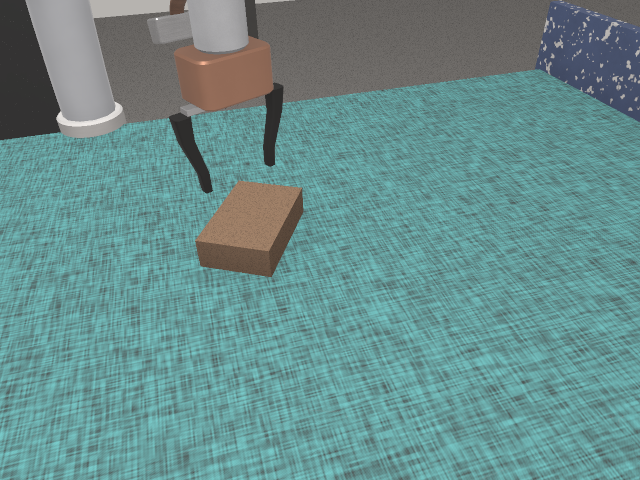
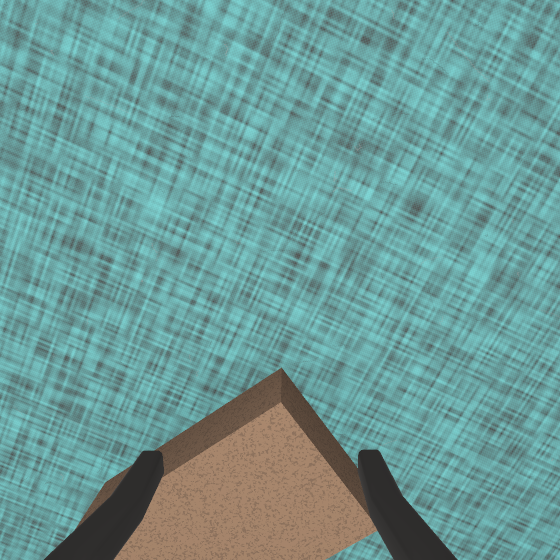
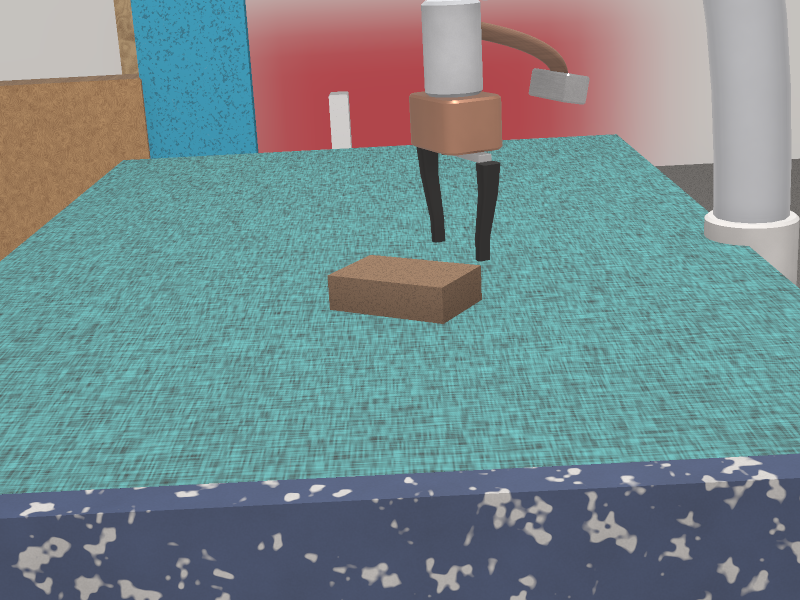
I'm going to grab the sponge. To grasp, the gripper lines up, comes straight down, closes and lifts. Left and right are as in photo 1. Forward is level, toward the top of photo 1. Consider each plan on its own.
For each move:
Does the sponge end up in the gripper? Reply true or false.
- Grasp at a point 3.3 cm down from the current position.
false
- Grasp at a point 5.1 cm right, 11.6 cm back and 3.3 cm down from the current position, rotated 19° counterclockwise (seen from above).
false
